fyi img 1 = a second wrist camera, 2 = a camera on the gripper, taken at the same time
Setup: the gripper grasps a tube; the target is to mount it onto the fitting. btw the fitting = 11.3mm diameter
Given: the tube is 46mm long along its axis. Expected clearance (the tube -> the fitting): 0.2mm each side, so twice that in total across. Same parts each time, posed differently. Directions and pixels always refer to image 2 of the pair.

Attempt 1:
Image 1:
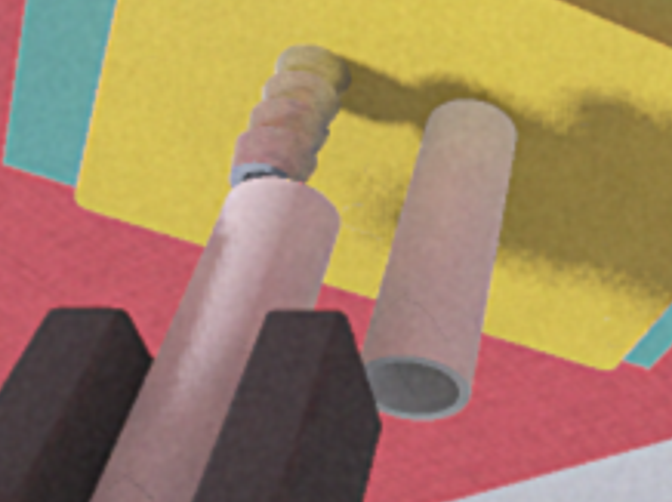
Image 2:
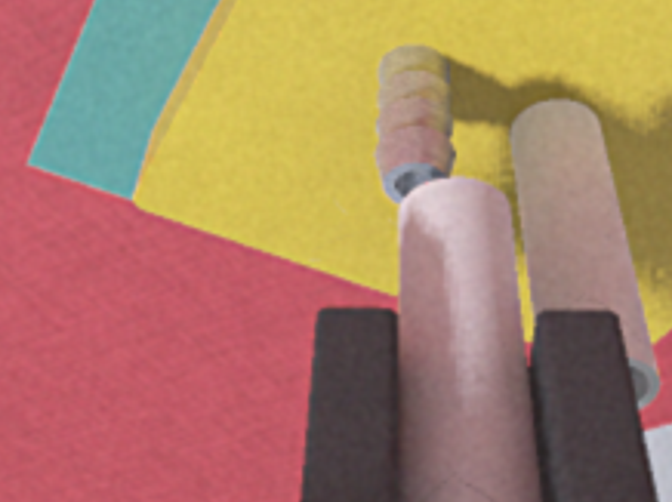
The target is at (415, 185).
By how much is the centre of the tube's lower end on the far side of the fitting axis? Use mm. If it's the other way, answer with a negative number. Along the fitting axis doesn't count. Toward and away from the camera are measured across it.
-0.6
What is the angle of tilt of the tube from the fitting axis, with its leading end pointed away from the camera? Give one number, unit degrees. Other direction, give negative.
-2.6
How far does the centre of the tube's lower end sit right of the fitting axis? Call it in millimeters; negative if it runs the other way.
5.0
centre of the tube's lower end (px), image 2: (454, 212)

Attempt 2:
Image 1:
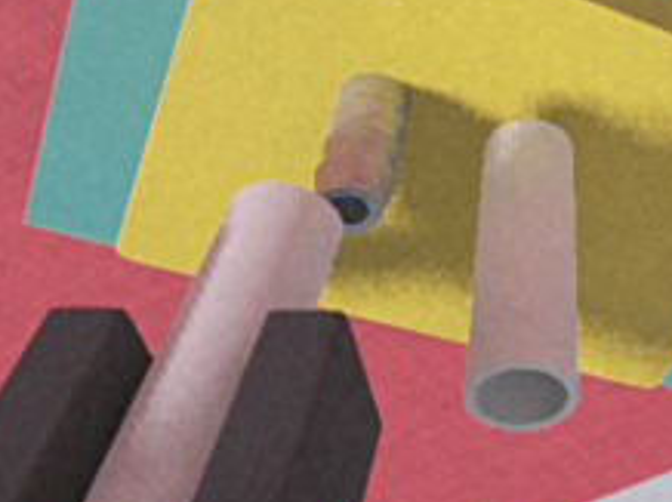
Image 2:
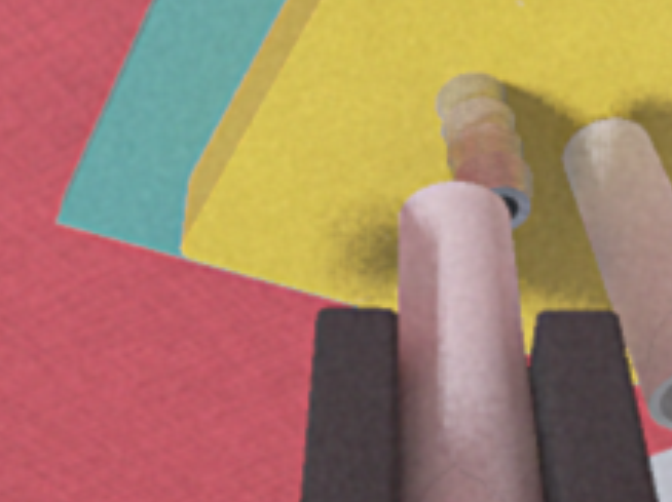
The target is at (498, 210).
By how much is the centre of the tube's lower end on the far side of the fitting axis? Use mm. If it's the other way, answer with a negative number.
-3.9
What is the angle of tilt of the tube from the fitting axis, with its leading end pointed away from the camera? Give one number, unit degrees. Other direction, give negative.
-0.7
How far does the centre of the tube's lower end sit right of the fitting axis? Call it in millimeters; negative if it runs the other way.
-6.1
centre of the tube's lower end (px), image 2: (454, 219)

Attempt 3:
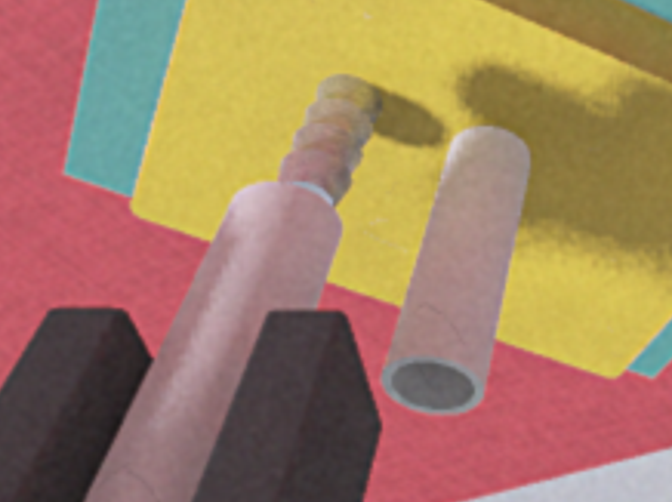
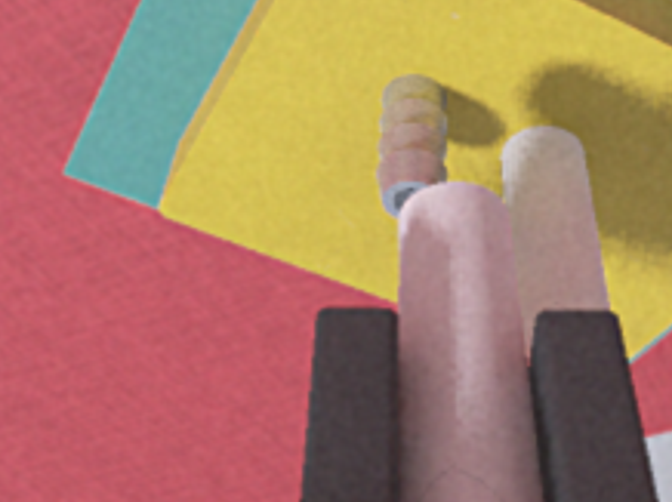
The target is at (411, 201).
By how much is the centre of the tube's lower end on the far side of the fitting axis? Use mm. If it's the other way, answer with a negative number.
-12.7
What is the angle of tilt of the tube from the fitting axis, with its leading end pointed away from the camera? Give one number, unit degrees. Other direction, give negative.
0.0
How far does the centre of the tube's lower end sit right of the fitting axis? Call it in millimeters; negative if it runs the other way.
6.0
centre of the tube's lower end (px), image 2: (454, 219)

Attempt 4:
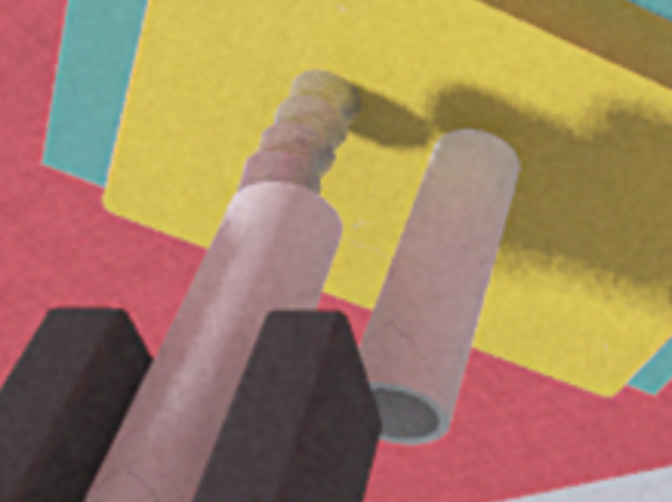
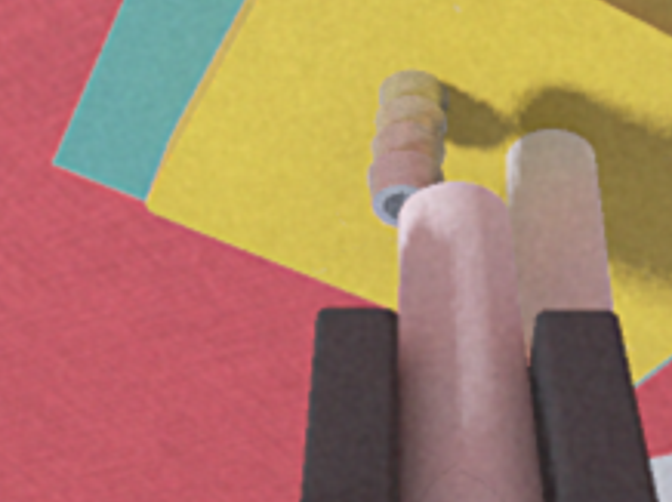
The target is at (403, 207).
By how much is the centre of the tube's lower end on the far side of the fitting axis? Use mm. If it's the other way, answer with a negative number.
-5.9
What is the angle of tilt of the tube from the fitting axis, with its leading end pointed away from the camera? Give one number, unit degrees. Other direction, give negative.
0.5
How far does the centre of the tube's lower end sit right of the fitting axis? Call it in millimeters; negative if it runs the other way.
6.9
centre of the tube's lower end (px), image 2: (454, 219)
